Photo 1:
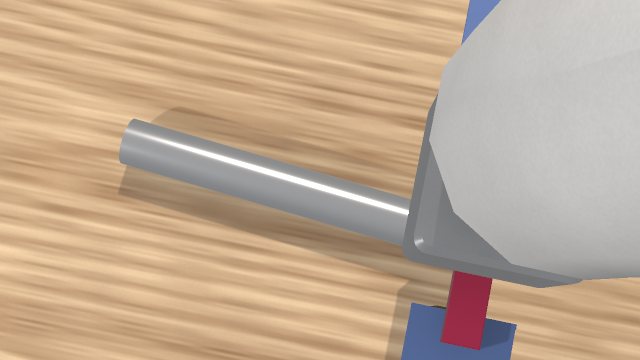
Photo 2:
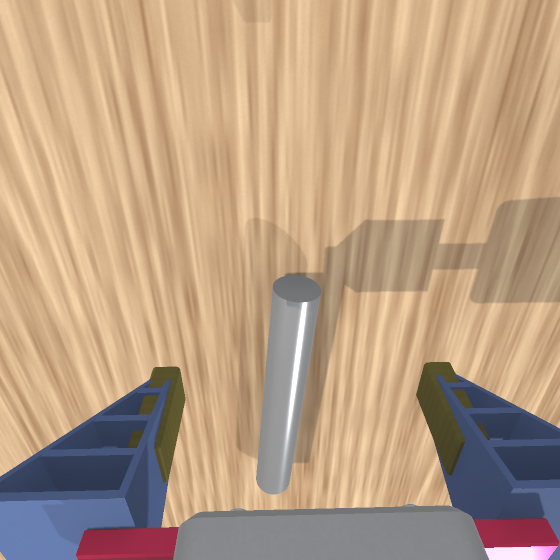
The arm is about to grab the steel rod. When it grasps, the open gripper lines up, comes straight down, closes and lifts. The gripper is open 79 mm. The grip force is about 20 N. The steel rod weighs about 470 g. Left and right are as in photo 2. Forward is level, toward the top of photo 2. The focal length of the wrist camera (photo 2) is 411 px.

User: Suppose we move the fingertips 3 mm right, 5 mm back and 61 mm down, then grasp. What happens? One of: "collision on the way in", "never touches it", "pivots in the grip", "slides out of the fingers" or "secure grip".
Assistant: pivots in the grip

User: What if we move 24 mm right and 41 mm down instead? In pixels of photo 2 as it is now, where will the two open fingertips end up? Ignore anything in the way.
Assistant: (256, 308) and (444, 305)

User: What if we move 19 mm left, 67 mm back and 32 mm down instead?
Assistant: (172, 431) and (335, 428)
